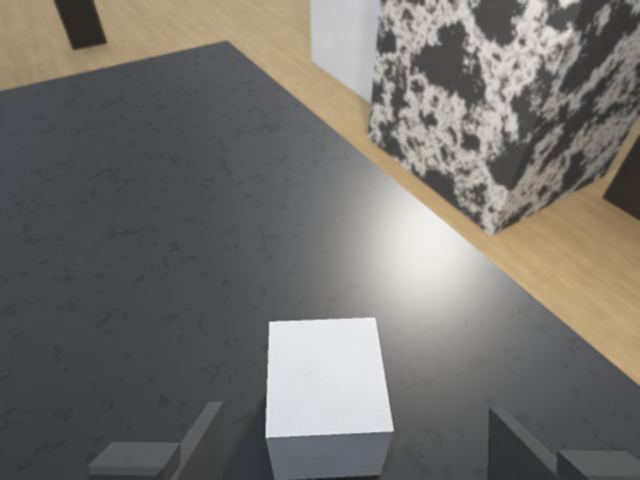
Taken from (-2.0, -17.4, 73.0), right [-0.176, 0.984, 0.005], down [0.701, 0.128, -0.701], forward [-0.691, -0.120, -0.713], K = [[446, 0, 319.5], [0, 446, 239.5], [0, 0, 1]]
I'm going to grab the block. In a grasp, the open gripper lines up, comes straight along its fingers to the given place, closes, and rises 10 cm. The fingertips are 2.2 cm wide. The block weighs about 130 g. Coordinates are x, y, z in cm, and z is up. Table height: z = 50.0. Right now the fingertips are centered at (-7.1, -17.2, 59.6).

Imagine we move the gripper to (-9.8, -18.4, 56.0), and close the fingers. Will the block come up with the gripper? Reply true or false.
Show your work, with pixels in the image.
Open fingertips: (231, 398) and (426, 401)
Their height above the table: 6.0 cm
Way in: clear.
The fingers overlap it by 0.1 cm from their tips.
They meet a corner or a slope.
That's too steep for friction to hold.
Answer: false

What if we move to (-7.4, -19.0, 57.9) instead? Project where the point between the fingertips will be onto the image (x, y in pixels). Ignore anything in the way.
(297, 441)

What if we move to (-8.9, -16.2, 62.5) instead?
(406, 339)
